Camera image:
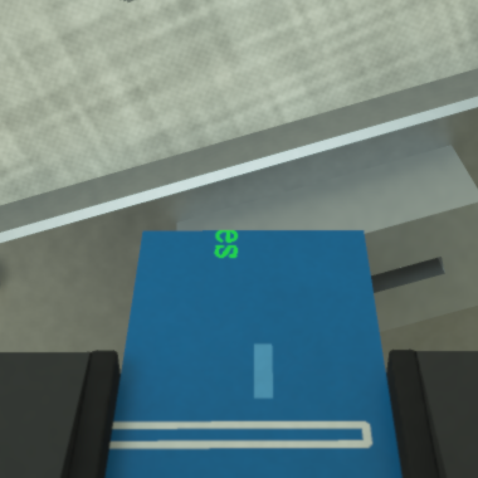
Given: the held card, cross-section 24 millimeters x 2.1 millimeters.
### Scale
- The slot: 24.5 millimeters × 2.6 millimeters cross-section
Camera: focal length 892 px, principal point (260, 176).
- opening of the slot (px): (343, 292)
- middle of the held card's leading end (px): (253, 236)
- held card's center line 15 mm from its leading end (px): (253, 338)
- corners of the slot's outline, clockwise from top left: (242, 311), (441, 256), (445, 273), (248, 327)
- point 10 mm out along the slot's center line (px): (359, 347)
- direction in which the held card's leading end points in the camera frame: [-0.01, -0.60, 0.80]
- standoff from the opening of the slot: 3.2 mm
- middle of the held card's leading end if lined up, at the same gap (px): (348, 309)
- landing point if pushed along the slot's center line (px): (251, 220)
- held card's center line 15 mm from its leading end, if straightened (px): (266, 323)

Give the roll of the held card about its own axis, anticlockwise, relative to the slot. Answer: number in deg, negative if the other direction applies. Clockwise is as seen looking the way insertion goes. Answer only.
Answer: -15

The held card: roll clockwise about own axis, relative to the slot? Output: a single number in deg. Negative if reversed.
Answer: 15

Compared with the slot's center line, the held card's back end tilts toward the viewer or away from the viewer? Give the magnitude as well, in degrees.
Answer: away, 6°

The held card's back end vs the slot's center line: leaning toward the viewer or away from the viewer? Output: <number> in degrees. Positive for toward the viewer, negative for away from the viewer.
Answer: -6

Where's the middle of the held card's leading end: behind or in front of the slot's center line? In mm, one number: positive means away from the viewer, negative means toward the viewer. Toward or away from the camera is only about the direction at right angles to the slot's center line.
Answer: -12.7

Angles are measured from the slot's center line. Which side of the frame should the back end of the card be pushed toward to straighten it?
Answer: Right

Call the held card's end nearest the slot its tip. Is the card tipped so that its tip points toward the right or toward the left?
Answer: Its tip points toward the right.
